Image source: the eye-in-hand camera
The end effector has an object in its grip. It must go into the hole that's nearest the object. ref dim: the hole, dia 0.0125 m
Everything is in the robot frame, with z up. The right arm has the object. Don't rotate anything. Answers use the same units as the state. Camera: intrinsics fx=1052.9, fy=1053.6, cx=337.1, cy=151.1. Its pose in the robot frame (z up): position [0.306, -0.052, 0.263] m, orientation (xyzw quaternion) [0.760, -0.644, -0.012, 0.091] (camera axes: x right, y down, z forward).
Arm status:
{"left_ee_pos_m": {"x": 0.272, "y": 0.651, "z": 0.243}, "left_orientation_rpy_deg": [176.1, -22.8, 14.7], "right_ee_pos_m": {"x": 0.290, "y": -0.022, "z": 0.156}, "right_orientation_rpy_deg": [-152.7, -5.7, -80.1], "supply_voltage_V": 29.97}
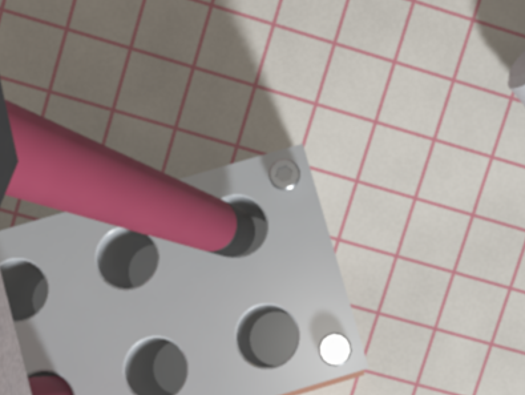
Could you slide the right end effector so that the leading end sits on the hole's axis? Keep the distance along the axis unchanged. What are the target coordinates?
{"x": 0.292, "y": -0.022, "z": 0.155}
